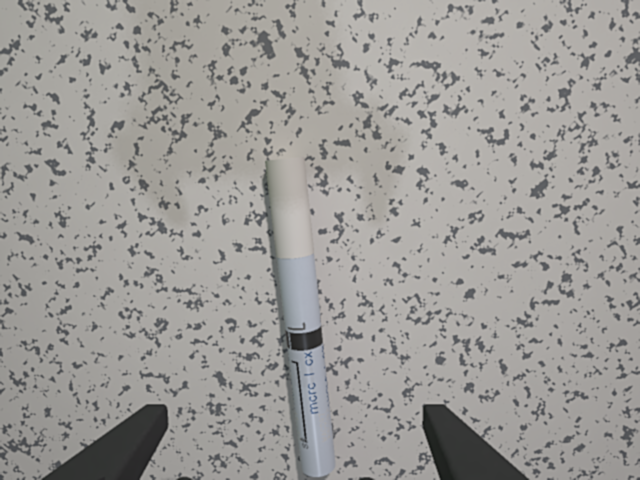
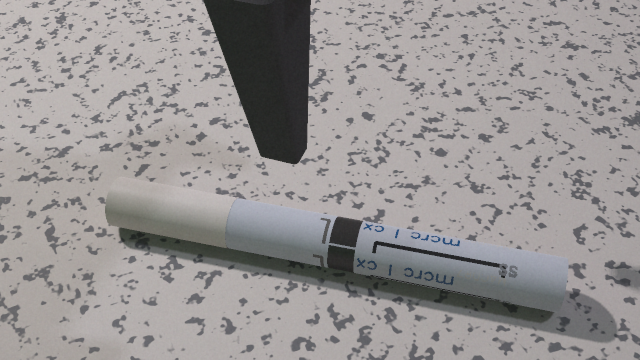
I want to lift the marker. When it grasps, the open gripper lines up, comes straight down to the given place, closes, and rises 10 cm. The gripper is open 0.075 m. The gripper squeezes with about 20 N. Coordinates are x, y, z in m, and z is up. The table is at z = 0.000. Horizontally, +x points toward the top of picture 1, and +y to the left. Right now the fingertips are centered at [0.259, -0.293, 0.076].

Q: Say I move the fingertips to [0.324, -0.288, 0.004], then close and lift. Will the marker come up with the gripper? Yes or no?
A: Yes
